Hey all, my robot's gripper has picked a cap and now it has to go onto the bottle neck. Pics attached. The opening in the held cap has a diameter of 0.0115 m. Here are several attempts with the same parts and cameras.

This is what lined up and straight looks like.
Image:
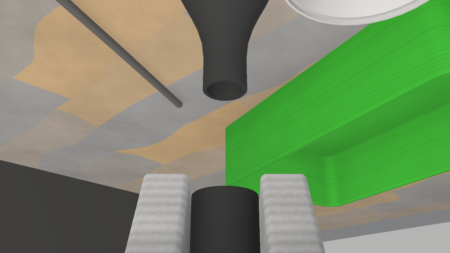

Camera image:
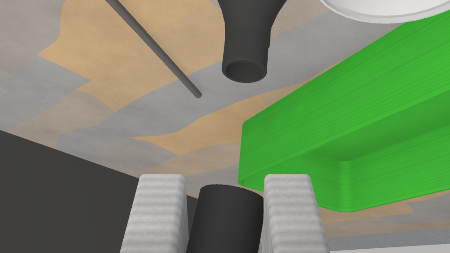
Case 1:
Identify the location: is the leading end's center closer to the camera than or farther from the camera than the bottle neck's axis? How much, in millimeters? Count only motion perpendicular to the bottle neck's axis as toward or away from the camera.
farther, 3.6 mm
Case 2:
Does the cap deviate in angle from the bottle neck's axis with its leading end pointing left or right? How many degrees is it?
right, 5.9°

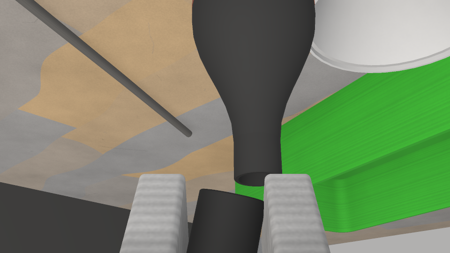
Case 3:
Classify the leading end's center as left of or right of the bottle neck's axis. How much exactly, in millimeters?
left, 5.7 mm
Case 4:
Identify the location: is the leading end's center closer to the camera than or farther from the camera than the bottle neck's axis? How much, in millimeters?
closer, 1.1 mm
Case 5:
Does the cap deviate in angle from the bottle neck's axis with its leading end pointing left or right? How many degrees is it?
right, 11.9°

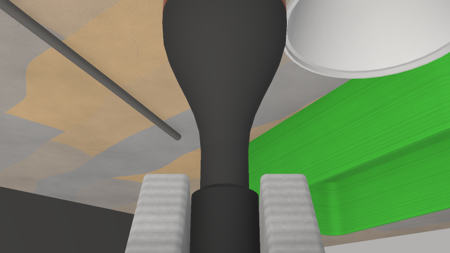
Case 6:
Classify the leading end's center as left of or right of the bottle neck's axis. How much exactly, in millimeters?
right, 0.1 mm
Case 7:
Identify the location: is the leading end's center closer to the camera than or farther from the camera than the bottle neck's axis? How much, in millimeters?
0.0 mm
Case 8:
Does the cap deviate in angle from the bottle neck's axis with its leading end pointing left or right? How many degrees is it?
0.0°
